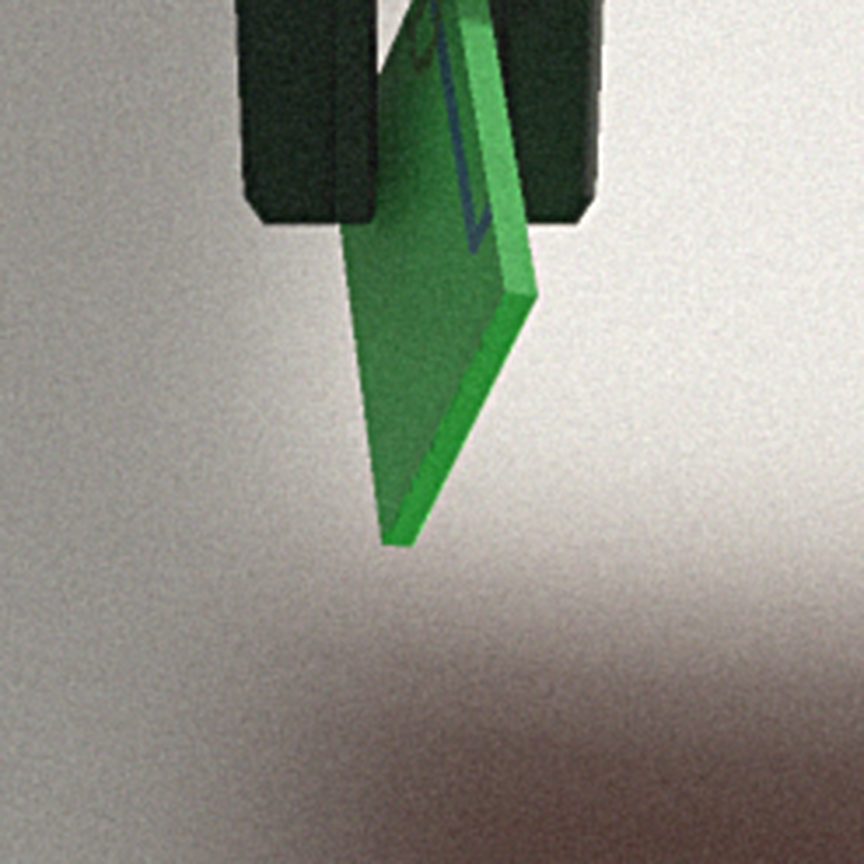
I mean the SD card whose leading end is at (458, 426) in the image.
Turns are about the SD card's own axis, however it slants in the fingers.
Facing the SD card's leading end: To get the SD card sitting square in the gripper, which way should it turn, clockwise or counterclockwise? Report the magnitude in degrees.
counterclockwise, 20°

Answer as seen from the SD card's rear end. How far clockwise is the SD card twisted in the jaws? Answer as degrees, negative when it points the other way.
-20

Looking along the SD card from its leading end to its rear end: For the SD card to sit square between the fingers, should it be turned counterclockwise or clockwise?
counterclockwise
